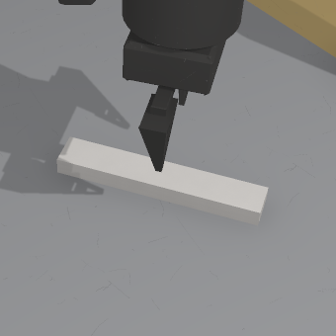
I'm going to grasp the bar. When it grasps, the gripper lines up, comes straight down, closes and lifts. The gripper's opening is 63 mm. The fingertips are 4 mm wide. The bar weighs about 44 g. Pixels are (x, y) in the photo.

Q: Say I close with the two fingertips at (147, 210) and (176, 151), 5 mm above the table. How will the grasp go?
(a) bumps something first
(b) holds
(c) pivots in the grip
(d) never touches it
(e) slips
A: b
